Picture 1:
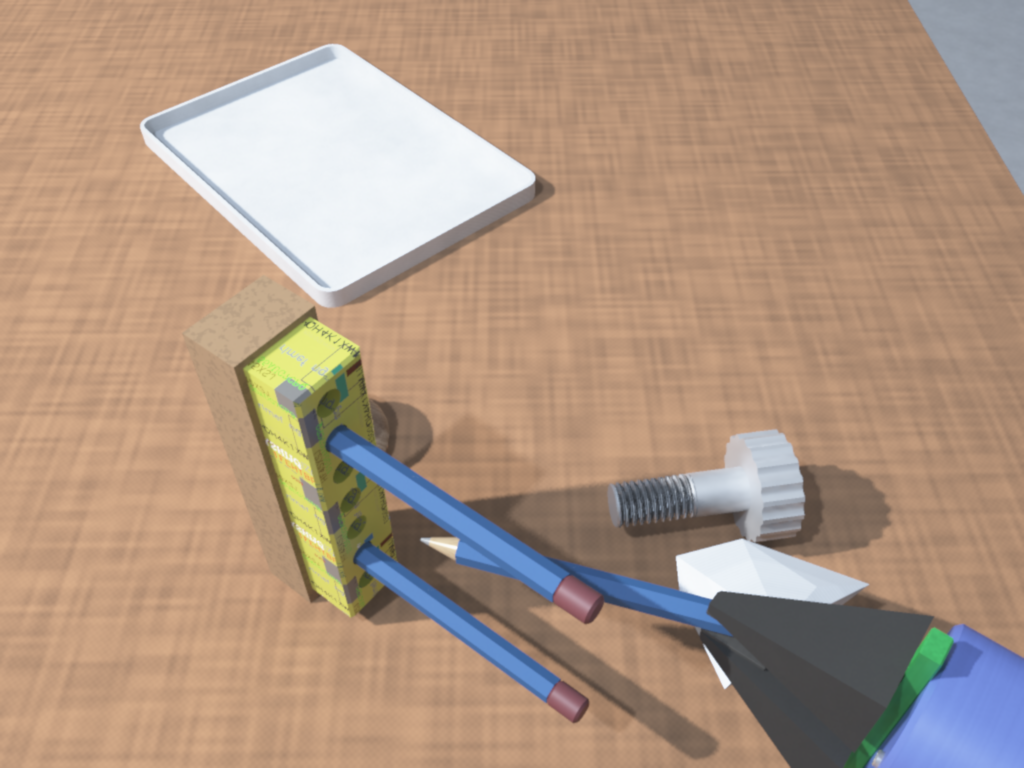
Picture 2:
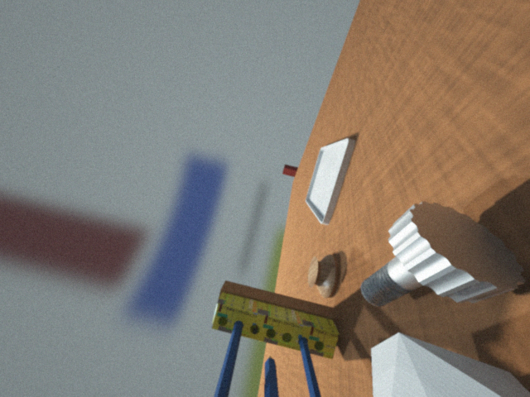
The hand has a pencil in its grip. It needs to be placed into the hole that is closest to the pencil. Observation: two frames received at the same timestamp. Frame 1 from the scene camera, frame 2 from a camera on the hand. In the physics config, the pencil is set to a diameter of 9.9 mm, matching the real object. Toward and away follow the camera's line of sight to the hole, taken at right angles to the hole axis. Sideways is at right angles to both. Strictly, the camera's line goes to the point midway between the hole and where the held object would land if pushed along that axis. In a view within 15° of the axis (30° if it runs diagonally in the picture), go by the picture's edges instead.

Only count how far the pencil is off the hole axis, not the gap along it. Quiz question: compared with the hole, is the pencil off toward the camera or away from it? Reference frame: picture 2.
Toward it
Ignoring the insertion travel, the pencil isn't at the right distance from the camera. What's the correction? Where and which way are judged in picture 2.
Move it farther from the camera.
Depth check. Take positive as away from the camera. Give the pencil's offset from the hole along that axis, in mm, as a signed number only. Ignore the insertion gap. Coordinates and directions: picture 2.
-3
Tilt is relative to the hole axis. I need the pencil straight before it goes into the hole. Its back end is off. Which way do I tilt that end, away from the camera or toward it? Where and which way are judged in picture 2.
Away from the camera.
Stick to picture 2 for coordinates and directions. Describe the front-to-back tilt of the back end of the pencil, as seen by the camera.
Leaning toward the camera
